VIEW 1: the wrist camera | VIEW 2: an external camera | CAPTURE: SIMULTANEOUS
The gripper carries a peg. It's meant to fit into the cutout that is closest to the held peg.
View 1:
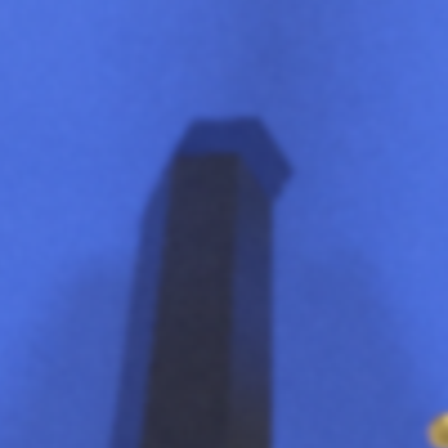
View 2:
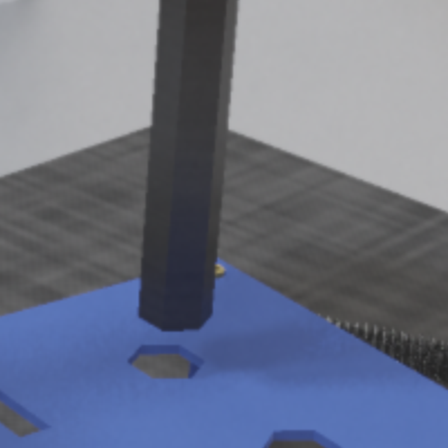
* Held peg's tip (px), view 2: (175, 317)
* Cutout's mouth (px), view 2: (166, 361)
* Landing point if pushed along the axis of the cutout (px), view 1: (214, 169)
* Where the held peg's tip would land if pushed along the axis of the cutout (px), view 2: (170, 365)
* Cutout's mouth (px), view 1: (227, 172)
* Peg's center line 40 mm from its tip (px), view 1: (194, 411)
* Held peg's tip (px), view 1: (208, 204)
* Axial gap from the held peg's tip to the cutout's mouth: 8.7 mm
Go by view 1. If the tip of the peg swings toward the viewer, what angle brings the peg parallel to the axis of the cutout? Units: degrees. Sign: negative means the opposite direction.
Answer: 0
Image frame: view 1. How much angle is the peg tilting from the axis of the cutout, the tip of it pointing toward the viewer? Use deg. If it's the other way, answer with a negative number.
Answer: 0
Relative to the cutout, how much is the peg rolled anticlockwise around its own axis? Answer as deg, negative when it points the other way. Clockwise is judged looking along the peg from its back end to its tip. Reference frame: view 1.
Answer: 0
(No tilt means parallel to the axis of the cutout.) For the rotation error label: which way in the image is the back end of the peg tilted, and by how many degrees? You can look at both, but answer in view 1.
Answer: Right, 2°
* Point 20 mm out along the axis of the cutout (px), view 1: (215, 258)
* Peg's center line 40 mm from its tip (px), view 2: (193, 78)
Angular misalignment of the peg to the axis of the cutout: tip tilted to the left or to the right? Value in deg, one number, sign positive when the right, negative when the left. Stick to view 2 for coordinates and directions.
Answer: 1
